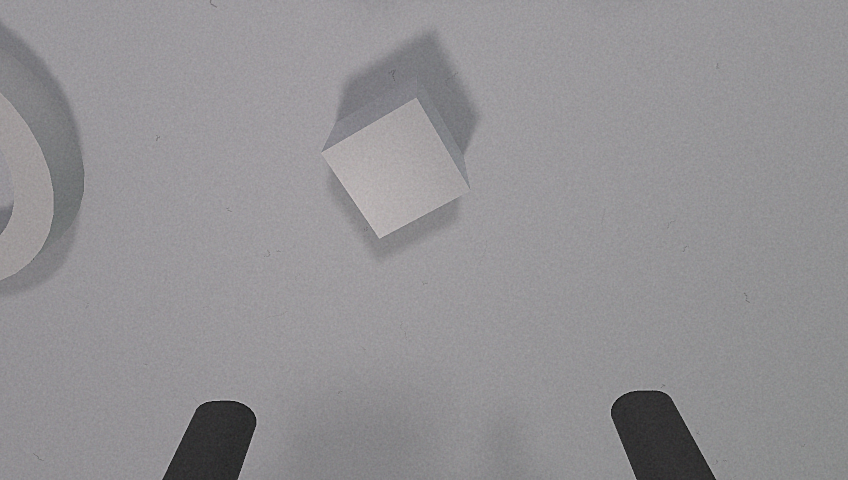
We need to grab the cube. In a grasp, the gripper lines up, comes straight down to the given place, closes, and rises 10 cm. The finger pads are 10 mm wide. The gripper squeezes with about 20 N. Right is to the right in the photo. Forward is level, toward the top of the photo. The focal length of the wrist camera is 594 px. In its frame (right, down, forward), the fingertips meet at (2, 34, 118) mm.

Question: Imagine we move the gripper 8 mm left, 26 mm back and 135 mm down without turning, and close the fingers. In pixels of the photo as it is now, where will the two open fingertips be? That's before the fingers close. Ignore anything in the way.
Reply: (324, 236) and (490, 232)

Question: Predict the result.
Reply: The fingers miss it, and close on air.
